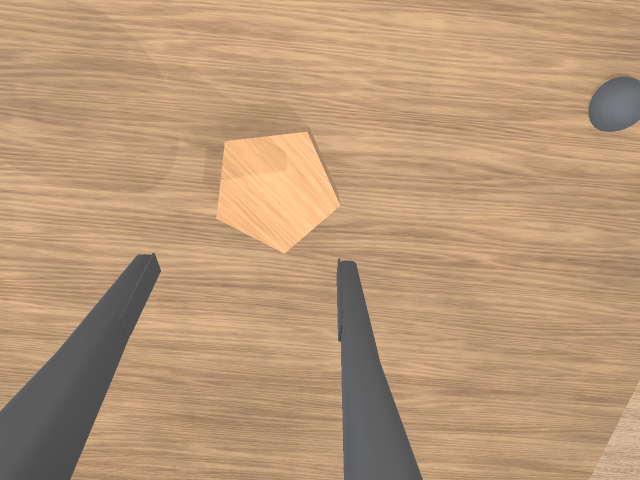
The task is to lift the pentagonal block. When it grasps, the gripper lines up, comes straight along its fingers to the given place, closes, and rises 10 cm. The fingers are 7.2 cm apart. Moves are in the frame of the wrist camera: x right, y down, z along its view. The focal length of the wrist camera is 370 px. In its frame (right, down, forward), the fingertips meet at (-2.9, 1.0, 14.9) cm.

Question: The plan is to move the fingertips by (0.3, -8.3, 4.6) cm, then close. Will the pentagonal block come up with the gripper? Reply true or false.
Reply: false

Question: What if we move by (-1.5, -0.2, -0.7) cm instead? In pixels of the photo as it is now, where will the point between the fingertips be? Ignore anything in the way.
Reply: (203, 260)

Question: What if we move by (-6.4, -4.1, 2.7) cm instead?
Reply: (123, 175)

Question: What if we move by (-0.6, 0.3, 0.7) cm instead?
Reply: (236, 270)

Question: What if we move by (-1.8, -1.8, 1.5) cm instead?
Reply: (213, 222)
